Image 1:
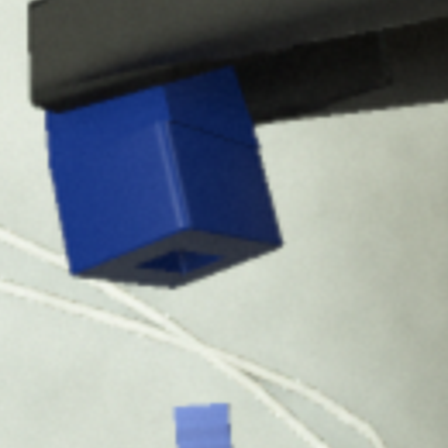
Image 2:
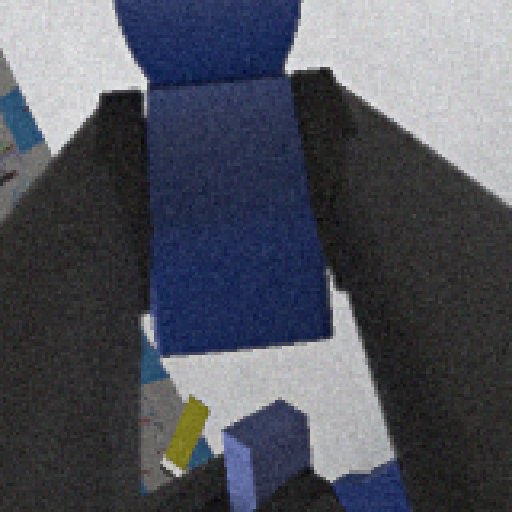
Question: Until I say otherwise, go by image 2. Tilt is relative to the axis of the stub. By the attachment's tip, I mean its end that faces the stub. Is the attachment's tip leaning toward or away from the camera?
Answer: It's leaning toward the camera.
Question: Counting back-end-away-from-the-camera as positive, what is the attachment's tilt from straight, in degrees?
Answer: 10 degrees
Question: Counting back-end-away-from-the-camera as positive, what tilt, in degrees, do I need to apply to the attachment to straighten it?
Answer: -10 degrees
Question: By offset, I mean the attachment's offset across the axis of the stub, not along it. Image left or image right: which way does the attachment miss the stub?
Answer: Image left
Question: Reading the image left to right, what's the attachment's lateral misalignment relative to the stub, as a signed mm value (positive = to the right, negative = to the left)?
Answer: -1.5 mm
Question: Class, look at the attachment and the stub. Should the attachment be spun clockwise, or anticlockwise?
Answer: anticlockwise
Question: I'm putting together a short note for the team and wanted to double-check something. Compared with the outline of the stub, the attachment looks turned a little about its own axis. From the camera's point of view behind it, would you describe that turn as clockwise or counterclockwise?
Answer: Clockwise
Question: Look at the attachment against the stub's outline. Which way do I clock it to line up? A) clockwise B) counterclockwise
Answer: B
